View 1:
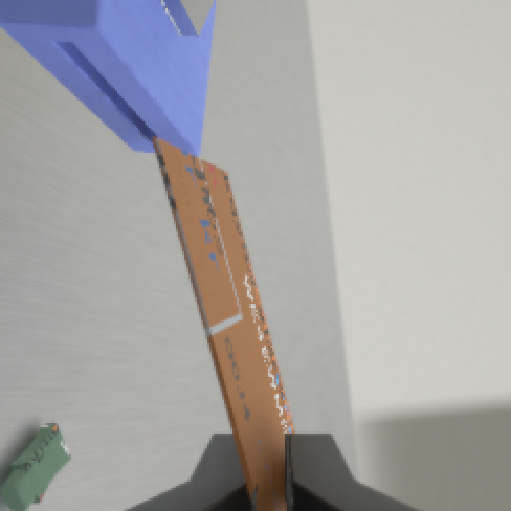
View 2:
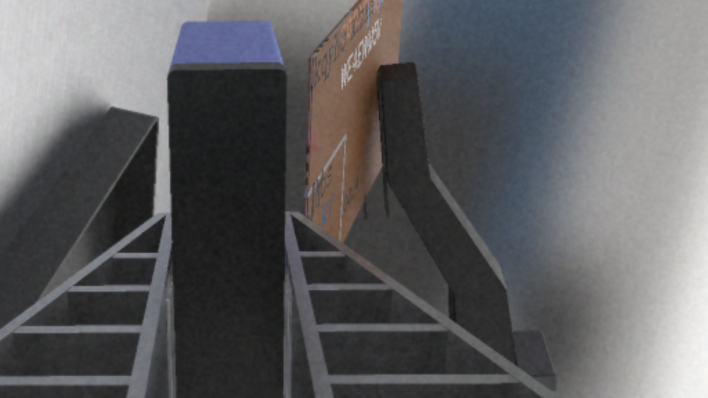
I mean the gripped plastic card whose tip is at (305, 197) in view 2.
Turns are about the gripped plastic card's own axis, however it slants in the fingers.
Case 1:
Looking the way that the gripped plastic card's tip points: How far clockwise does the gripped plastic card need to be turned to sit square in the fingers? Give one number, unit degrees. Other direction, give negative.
7.6
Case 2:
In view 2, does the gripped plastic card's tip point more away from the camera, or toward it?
toward
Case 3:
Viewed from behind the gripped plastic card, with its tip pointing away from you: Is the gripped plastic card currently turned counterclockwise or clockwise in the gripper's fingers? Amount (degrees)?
counterclockwise, 7.6°
